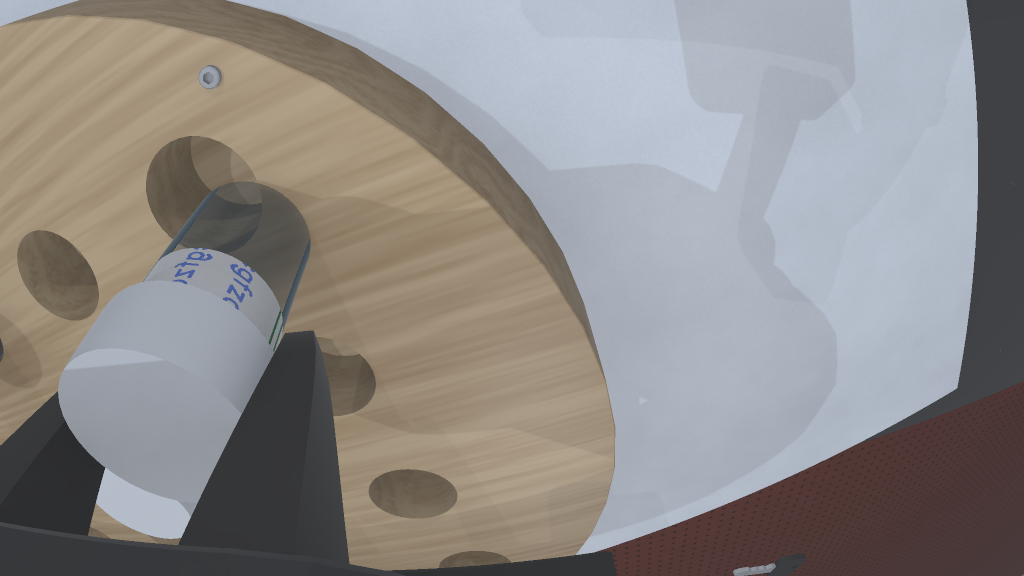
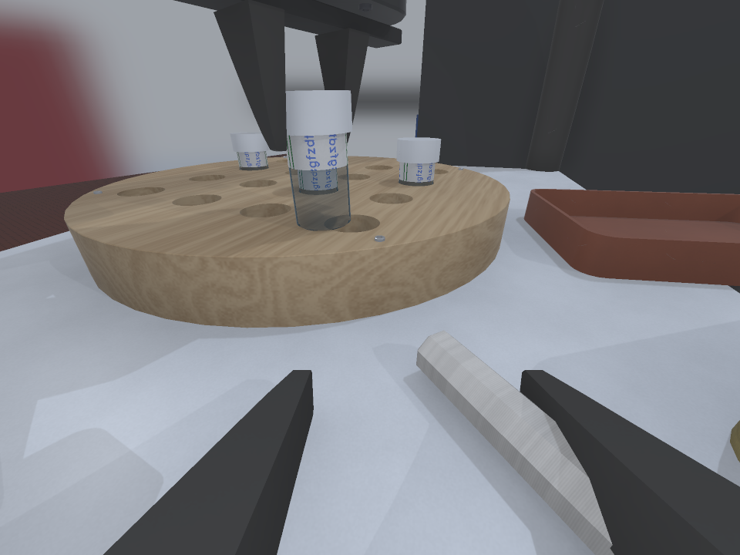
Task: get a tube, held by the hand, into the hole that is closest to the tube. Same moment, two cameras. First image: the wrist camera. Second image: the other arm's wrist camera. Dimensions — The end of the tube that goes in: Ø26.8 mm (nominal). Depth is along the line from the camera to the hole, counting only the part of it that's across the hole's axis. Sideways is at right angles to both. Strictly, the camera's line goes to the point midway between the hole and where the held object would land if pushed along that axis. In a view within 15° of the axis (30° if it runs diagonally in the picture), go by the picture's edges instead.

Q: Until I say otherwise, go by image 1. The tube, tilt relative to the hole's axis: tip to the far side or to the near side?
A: far side
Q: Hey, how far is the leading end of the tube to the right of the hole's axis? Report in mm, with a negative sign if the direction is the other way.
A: 13.9
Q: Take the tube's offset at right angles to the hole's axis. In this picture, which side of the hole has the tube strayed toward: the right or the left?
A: It has strayed toward the right.
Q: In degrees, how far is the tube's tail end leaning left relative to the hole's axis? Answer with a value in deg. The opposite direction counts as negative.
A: -1
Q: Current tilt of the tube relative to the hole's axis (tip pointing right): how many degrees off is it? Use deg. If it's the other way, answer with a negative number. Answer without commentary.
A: -1
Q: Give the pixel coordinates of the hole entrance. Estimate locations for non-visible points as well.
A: (201, 198)
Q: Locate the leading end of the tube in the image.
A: (252, 236)
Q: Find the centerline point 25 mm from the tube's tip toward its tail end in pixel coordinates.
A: (215, 305)
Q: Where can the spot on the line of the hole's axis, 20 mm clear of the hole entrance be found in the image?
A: (162, 247)
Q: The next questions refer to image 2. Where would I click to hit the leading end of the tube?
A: (324, 222)
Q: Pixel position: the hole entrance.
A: (352, 222)
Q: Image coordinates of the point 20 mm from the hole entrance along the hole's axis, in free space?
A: (350, 181)
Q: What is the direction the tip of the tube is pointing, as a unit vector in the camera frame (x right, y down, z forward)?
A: [0.02, 0.86, 0.50]
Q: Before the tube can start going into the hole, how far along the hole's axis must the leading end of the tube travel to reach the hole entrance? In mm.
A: 0.6 mm
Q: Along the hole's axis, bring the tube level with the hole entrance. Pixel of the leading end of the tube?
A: (324, 223)
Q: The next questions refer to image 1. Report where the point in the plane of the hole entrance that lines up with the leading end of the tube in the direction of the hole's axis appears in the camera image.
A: (252, 235)
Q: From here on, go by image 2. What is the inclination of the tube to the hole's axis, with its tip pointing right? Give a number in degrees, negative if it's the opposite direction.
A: 1
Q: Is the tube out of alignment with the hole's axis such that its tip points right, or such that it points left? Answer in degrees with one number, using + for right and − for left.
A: 1
